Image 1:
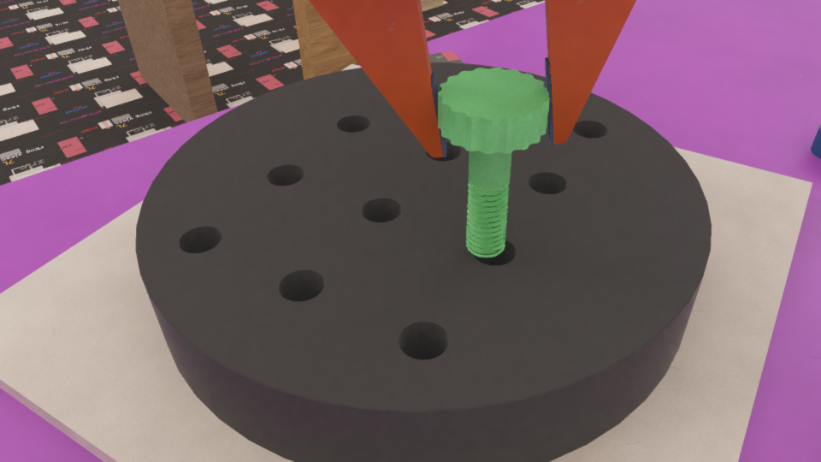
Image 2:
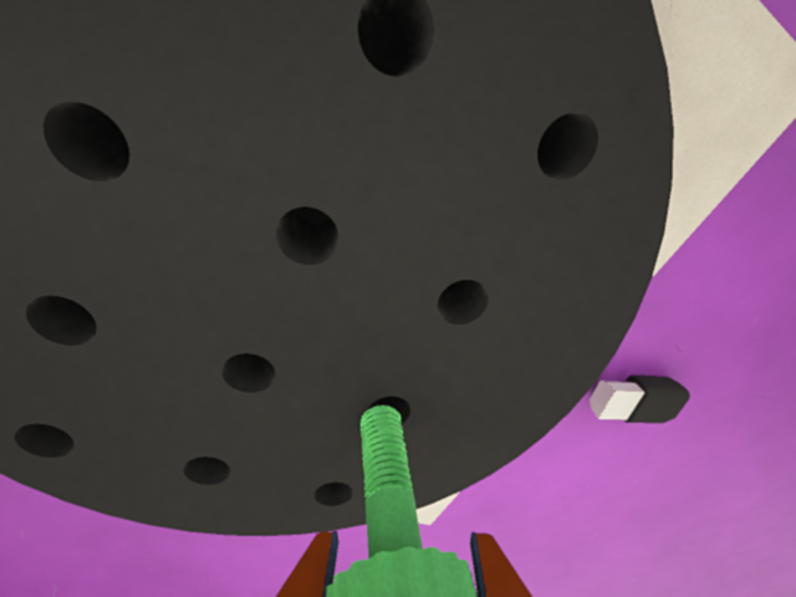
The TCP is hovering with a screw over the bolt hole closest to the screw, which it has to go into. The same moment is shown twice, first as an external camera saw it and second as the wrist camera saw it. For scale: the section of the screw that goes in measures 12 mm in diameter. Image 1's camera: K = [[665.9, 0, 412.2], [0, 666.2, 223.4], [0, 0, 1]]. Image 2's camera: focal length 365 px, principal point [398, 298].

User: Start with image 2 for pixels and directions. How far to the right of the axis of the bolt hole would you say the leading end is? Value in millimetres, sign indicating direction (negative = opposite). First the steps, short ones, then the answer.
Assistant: Leading end at [380, 419], bolt hole at [388, 412]
Gap along the axis ≈ 2.0 mm
Pushed straight in, it lands at [379, 413]
Its miss has a component of 9.0 px left
Scale that way ≈ 3.32 px/mm
Offset = 9.0 / 3.32 = 2.7 mm
So: -2.7
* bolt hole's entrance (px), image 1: [493, 251]
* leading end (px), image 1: [485, 246]
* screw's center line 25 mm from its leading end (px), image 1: [488, 178]
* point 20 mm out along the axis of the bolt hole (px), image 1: [497, 198]
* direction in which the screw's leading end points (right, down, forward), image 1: [0.03, 0.78, 0.62]
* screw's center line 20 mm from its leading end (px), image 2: [387, 481]
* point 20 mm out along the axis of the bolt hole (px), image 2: [397, 472]
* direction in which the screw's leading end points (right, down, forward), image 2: [-0.13, -0.49, 0.86]
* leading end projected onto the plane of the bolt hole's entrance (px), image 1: [485, 251]
